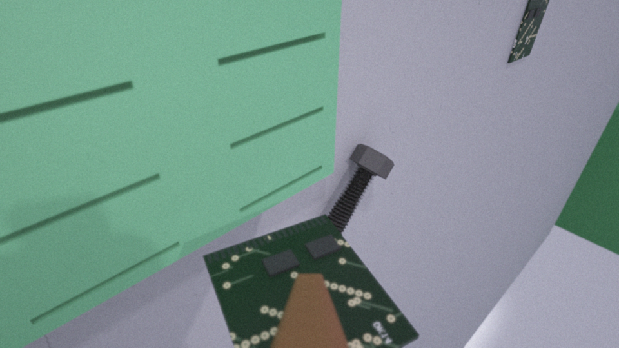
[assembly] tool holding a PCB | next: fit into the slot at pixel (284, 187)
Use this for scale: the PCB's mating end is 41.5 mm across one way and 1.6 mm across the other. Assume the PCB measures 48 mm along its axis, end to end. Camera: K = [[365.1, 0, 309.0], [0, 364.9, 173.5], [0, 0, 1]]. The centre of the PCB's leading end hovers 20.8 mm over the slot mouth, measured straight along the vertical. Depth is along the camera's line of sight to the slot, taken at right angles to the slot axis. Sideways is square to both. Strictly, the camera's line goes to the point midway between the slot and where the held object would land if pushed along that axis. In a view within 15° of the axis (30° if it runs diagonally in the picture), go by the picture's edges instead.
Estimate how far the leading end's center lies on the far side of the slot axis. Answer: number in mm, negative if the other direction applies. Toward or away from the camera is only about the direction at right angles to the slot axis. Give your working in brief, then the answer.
Leading end at (268, 234), slot at (284, 187)
Gap along the axis ≈ 20.8 mm
Pushed straight in, it lands at (232, 204)
Its miss has a component of 30.6 px nearer to the camera
Scale that way ≈ 1.76 px/mm
Offset = 30.6 / 1.76 = 17.4 mm
So: -17.4
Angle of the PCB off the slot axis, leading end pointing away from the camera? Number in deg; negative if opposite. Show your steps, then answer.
Leading end at (268, 234)
10 mm back along its center line: (280, 256)
If it were straight, that would be at (288, 252)
The difference has a component of 2.4 px nearer to the camera
At about 1.81 px/mm, that's 2.4 / 1.81 = 1.3 mm
Its back end leans asin(1.3 / 10) = 7° that way, so its leading end points further from the camera
So: 7
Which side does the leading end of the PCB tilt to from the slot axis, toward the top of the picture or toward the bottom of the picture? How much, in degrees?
14° up
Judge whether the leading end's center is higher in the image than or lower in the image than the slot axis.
lower
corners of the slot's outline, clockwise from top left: (239, 208), (322, 164), (322, 169), (240, 213)
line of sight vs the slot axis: 51°
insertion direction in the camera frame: [-0.68, -0.42, 0.60]
